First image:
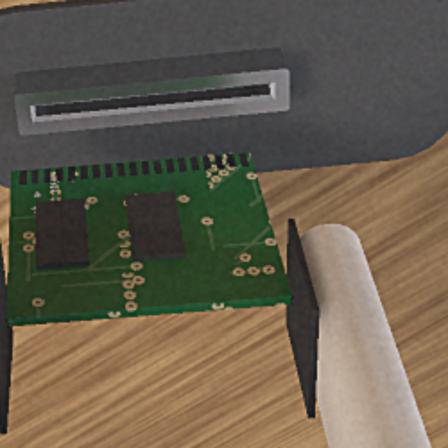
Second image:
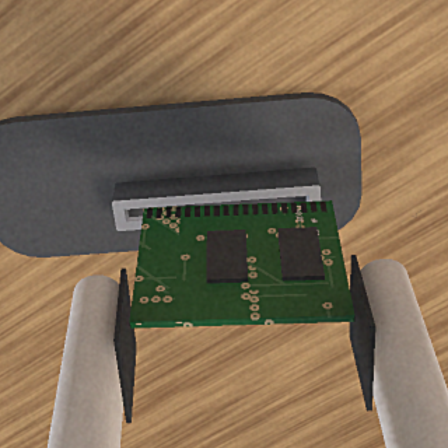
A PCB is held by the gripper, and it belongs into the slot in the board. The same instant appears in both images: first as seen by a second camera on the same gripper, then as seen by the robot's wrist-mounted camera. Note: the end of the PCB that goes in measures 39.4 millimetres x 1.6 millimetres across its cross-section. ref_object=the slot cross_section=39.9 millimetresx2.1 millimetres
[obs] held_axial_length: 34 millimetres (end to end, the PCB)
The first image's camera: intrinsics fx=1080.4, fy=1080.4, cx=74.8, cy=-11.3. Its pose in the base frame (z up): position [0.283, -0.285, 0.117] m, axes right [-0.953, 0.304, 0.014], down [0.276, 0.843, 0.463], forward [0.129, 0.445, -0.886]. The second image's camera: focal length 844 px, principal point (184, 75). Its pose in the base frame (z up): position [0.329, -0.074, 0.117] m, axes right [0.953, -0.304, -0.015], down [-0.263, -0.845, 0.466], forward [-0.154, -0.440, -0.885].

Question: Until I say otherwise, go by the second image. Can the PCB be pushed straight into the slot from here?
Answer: No. Shift the PCB 4.4 mm left and 6.5 mm farther from the camera. Then slide it straight in.
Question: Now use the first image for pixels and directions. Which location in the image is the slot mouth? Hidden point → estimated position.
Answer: (152, 102)
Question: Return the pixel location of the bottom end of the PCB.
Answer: (130, 164)
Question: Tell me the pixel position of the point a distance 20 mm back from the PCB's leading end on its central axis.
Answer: (141, 246)
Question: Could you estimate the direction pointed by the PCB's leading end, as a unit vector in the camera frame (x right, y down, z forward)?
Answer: [-0.03, -0.46, 0.89]
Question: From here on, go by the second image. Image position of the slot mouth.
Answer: (216, 208)
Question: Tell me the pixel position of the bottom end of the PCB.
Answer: (237, 206)
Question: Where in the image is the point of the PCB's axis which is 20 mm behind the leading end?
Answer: (239, 270)
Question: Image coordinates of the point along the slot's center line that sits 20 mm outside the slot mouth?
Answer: (218, 268)
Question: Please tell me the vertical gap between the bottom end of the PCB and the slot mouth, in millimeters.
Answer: 8.2
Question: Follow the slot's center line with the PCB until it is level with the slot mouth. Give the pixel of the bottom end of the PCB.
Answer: (235, 183)
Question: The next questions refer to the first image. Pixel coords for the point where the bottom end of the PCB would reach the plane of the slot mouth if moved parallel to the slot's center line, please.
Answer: (127, 135)
